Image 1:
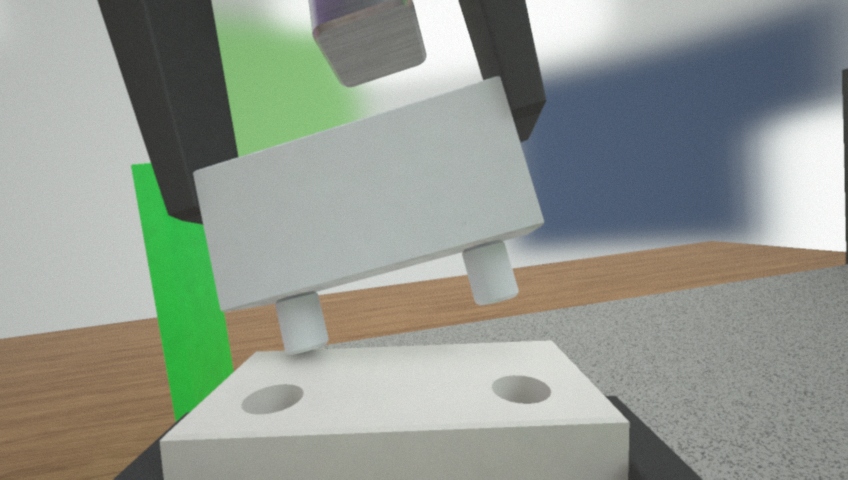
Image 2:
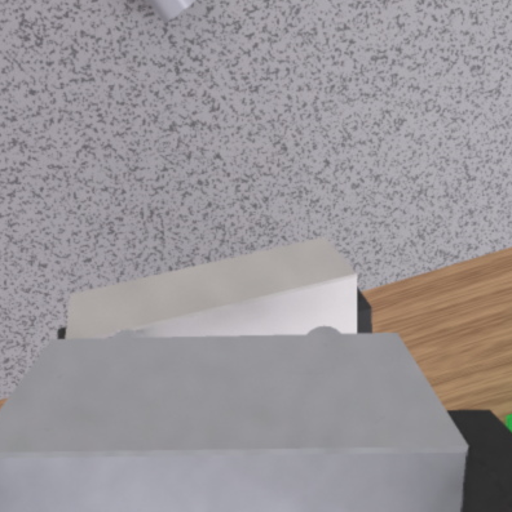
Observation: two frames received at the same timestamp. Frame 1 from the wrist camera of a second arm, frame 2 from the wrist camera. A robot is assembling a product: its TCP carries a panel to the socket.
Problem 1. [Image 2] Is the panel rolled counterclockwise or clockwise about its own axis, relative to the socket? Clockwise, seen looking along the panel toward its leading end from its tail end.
clockwise

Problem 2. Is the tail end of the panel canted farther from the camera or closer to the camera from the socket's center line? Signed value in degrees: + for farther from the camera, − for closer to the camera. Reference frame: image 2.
-14

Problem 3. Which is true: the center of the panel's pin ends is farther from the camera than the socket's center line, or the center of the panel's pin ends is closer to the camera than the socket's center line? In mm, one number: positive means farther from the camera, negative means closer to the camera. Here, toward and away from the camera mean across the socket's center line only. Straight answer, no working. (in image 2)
-13.5

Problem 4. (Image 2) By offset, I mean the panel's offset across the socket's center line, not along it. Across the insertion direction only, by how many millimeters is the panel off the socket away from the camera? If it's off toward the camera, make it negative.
-13.5 mm

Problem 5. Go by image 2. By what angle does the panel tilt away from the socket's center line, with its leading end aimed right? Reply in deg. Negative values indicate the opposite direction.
11

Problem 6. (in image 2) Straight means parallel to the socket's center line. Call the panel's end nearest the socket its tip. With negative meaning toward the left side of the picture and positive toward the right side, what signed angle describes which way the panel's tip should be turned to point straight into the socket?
-11°
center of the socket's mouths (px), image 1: (397, 393)
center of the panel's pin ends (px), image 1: (400, 325)
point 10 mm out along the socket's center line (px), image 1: (394, 324)
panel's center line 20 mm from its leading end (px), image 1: (373, 216)
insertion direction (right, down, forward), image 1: [0.03, 0.99, 0.10]
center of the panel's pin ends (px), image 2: (226, 345)
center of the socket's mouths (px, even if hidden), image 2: (228, 379)
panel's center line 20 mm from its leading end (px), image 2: (222, 420)
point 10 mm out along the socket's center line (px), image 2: (240, 419)
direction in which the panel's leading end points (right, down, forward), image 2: [0.02, -0.24, 0.97]
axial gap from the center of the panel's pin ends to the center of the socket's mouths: 5.3 mm
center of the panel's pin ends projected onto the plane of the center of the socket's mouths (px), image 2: (219, 326)
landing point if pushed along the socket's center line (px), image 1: (401, 354)

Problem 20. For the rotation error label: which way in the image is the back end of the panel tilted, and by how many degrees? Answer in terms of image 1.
Left, 12°
